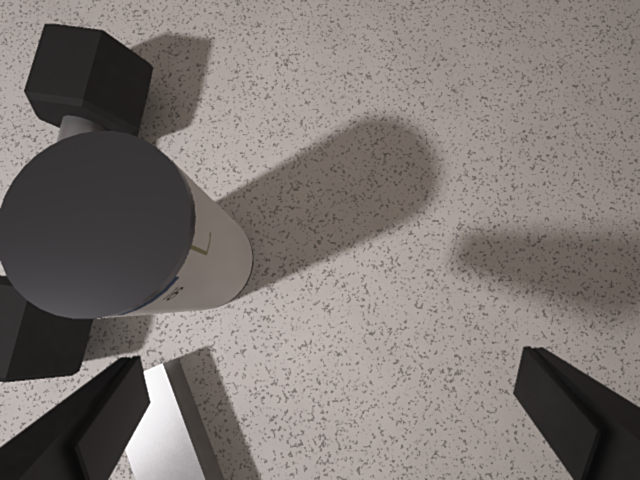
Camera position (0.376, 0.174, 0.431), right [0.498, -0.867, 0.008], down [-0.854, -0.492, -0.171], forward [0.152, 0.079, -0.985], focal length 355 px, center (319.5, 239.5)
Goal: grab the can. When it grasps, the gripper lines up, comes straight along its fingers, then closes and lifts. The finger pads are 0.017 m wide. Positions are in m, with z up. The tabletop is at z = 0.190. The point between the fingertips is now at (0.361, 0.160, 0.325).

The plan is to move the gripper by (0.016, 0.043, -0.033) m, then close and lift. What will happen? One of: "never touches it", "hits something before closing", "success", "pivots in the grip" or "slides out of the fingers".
hits something before closing
